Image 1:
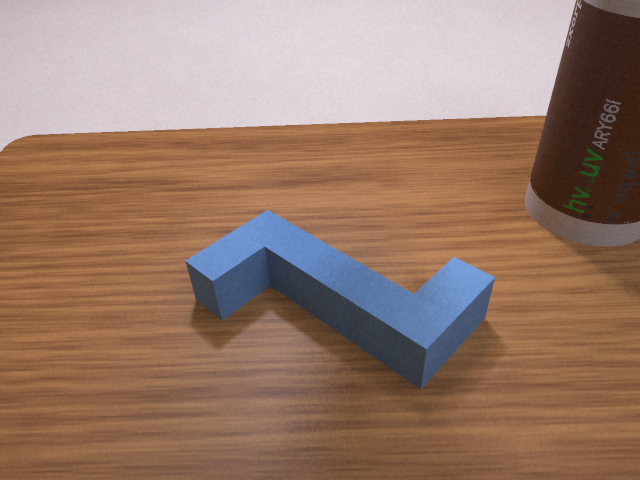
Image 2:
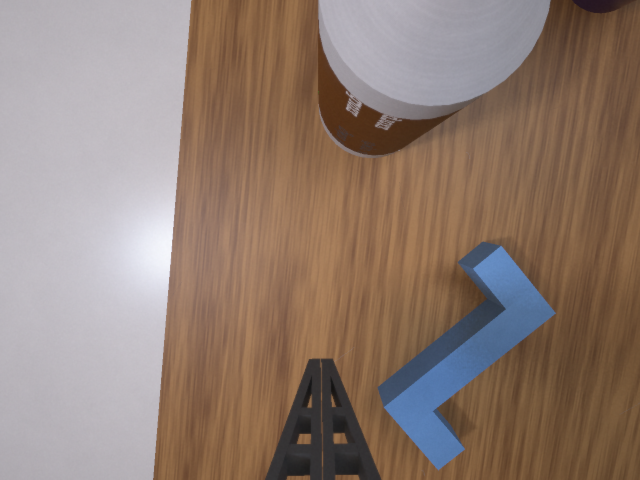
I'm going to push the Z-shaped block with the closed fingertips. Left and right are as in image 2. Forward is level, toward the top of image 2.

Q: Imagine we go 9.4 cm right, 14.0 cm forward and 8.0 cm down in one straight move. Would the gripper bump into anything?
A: Yes
